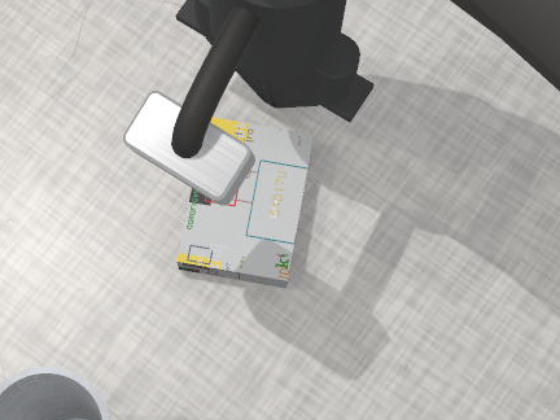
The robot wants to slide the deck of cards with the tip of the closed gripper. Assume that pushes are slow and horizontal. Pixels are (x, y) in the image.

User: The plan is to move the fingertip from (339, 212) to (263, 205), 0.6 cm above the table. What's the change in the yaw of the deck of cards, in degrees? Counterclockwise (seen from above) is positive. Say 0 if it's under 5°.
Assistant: 0
